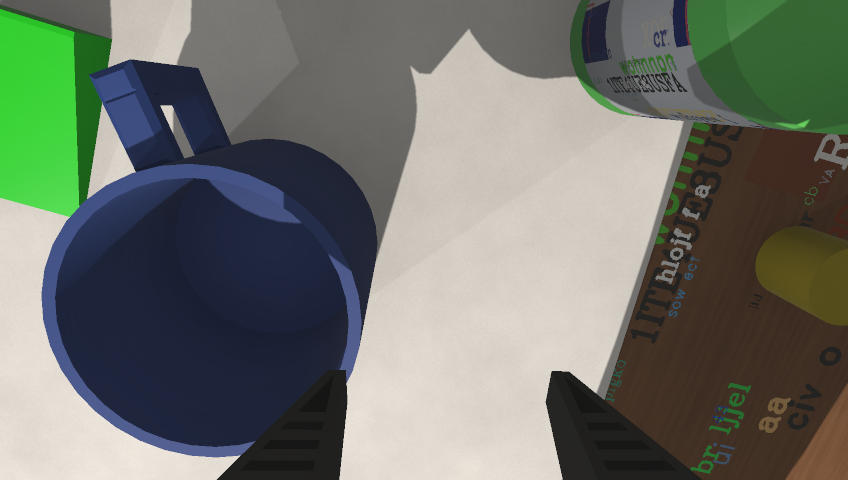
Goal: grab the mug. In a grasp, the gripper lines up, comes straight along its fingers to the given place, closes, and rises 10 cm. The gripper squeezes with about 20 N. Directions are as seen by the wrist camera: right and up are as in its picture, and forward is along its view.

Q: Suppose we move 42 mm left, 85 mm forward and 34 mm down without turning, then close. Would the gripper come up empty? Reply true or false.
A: true

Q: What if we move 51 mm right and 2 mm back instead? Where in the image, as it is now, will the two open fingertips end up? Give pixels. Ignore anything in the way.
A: (578, 388) and (780, 389)

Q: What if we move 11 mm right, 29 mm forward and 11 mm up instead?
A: (401, 317) and (563, 319)

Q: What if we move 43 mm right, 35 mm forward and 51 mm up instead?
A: (513, 172) and (668, 175)

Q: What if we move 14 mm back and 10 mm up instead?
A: (336, 355) and (564, 356)

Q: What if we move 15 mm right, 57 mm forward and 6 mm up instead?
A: (417, 321) and (554, 322)

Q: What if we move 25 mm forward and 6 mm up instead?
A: (360, 339) and (527, 341)
